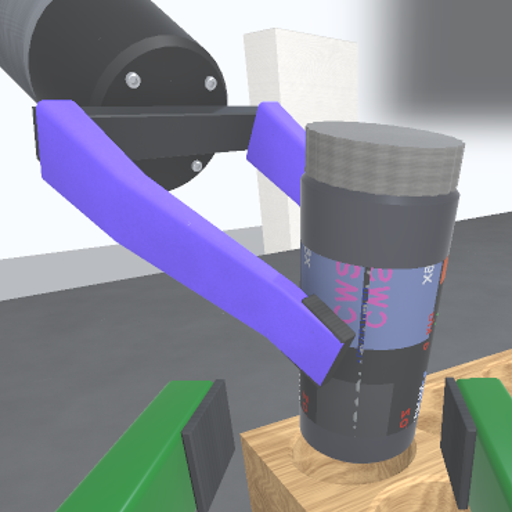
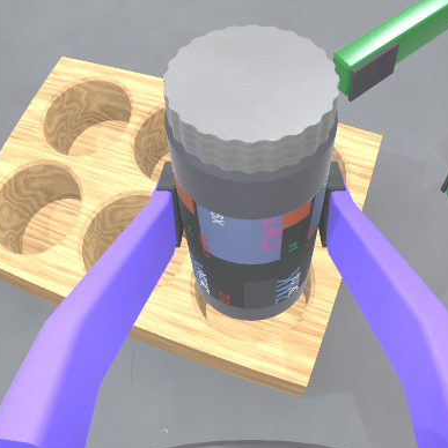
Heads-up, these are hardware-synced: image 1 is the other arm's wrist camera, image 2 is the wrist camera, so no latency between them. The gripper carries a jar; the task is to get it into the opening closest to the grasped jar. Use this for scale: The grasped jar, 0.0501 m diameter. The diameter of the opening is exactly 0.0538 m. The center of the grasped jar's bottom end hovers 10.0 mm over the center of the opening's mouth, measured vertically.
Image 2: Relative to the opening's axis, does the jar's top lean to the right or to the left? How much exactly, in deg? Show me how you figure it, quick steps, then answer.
Lower end at (251, 269)
50 mm back along its center line: (251, 206)
If it were straight, that would be at (244, 223)
The difference has a component of 8.9 px to the right
At about 2.81 px/mm, that's 8.9 / 2.81 = 3.2 mm
Its top leans asin(3.2 / 50) = 4° that way, so its lower end points to the left
=> 4° right

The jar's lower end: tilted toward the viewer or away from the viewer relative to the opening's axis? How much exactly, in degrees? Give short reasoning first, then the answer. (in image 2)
Lower end at (251, 269)
50 mm back along its center line: (251, 206)
If it were straight, that would be at (244, 223)
The difference has a component of 16.5 px away from the viewer
At about 2.53 px/mm, that's 16.5 / 2.53 = 6.5 mm
Its top leans asin(6.5 / 50) = 7° that way, so its lower end points toward the viewer
=> 7° toward

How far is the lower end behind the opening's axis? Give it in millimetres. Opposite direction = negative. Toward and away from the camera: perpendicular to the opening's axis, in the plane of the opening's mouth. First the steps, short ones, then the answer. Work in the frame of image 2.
Image 2: lower end at (251, 269), opening at (252, 282)
Image 1: lower end at (357, 427), opening at (352, 444)
Let g be the gap along the axis, d the offset away from image 2's camera, and s the offset to the right in image 2
s ≈ 0.3 mm
In image 2 it looks 5.8 mm out along the axis: 0.31 g + 0.95 d = 5.8
In image 1 it looks 7.4 mm out along the axis: 0.83 g - 0.28 d - 0.48 s = 7.4
Solving: g = 10.0 mm, d = 2.8 mm
=> +2.8
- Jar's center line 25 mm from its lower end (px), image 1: (362, 379)
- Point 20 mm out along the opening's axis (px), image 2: (250, 268)
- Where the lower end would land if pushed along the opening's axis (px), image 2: (252, 277)
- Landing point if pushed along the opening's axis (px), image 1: (357, 446)
